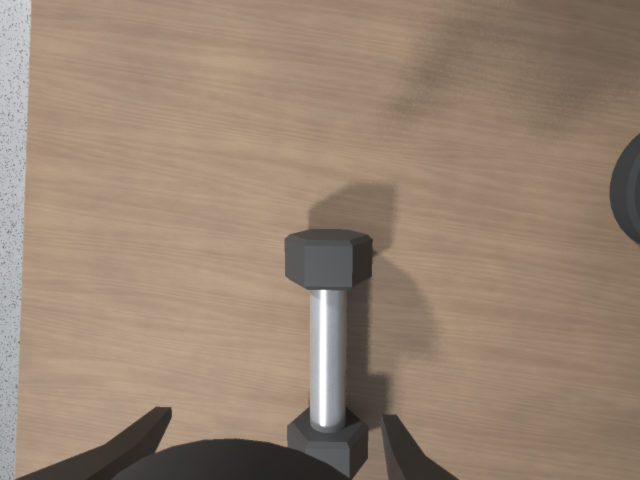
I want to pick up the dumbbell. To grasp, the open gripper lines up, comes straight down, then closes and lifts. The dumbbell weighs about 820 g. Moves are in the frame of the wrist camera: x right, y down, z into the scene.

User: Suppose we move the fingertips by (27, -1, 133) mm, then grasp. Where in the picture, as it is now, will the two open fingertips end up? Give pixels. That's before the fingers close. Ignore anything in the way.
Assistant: (279, 332) and (393, 335)

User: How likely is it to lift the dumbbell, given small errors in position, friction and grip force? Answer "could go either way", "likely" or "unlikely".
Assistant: likely

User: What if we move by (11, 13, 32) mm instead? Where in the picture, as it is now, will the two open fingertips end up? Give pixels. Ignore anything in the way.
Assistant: (221, 414) and (395, 419)

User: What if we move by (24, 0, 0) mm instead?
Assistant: (236, 411) and (445, 418)

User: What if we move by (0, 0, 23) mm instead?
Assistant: (190, 389) and (373, 395)

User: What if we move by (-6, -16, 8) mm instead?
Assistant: (163, 361) and (362, 367)

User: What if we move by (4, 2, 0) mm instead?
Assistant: (183, 416) and (392, 423)

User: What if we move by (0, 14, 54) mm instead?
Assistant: (209, 396) and (365, 401)

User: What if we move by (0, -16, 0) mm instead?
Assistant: (171, 368) and (380, 374)

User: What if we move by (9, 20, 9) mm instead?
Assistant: (203, 453) and (401, 460)
